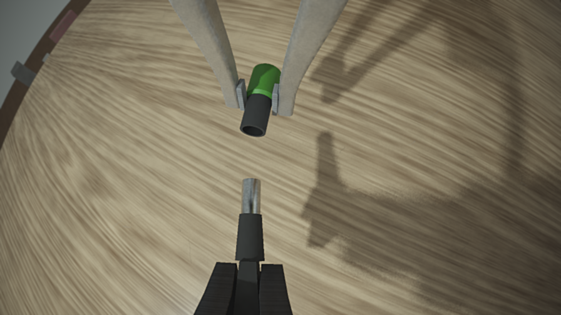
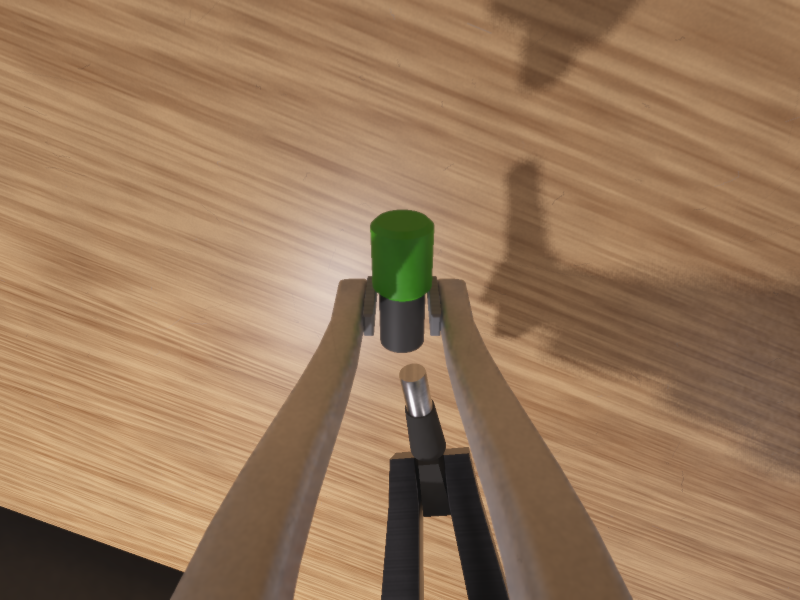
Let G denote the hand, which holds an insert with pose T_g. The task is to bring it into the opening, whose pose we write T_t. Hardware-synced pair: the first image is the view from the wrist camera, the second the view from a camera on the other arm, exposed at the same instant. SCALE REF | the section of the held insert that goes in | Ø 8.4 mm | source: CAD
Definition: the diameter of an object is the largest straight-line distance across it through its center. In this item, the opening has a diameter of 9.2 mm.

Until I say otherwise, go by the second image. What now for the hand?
Swing the insert's back end 10° left, pivoting on its leading end. Shift the insert 3.0 mm left and 8.5 mm toward the camera. Then push it straight in.
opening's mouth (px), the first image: [252, 131]
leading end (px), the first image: [251, 180]
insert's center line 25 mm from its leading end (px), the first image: [250, 237]
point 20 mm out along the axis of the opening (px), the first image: [242, 174]
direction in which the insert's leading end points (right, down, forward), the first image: [0.00, -0.94, 0.34]
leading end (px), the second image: [412, 372]
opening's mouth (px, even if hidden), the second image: [402, 339]
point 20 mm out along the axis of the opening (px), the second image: [402, 393]
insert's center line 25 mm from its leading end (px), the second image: [424, 427]
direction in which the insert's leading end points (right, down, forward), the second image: [-0.17, -0.81, -0.55]
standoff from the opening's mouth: 19.6 mm
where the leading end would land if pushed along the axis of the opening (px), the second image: [413, 320]
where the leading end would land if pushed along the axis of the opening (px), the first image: [260, 140]
